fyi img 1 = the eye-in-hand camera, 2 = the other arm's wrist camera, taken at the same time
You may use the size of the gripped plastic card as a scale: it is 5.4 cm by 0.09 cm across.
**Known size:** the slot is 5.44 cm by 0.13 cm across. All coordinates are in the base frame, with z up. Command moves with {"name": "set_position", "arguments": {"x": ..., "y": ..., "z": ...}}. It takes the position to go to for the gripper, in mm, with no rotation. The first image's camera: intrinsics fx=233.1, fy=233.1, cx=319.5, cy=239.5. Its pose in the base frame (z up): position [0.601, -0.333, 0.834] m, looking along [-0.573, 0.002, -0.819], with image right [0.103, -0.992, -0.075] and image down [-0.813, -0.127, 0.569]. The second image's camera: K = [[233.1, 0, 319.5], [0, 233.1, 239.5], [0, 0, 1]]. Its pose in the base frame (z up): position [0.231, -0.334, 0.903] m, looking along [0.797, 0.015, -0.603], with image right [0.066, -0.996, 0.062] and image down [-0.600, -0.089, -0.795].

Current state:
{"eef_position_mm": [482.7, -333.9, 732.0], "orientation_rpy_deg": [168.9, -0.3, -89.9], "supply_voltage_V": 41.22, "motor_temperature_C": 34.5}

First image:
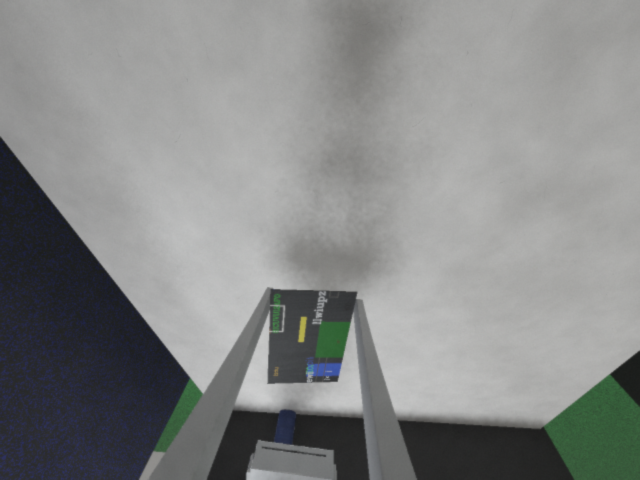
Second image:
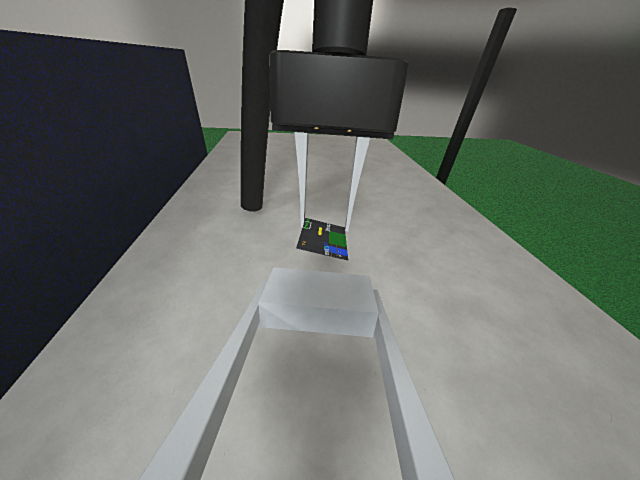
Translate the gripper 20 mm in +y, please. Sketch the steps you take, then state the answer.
Now at [482.7, -333.9, 732.0]
Move by [0.0, 20.0, 0.0]
x: 482.7 + 0.0 = 482.7
y: -333.9 + 20.0 = -313.9
z: 732.0 + 0.0 = 732.0
=> {"name": "set_position", "arguments": {"x": 482.7, "y": -313.9, "z": 732.0}}
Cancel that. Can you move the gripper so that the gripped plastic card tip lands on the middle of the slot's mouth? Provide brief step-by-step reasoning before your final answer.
Now at [482.7, -333.9, 732.0]
Move by [-66.0, 0.5, 25.6]
x: 482.7 - 66.0 = 416.7
y: -333.9 + 0.5 = -333.4
z: 732.0 + 25.6 = 757.6
=> {"name": "set_position", "arguments": {"x": 416.7, "y": -333.4, "z": 757.6}}
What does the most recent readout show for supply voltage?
41.22 V
